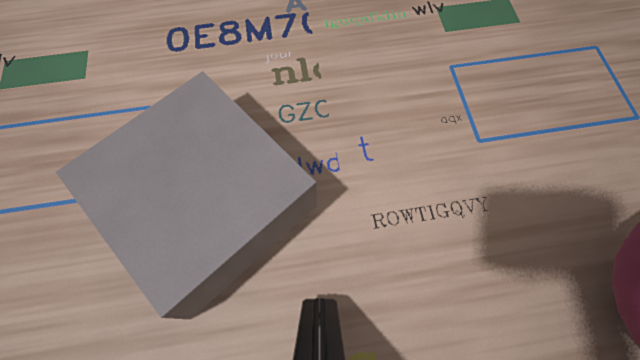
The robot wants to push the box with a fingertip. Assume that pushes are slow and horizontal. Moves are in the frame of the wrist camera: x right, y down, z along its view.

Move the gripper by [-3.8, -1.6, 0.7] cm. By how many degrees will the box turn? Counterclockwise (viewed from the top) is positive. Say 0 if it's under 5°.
-11
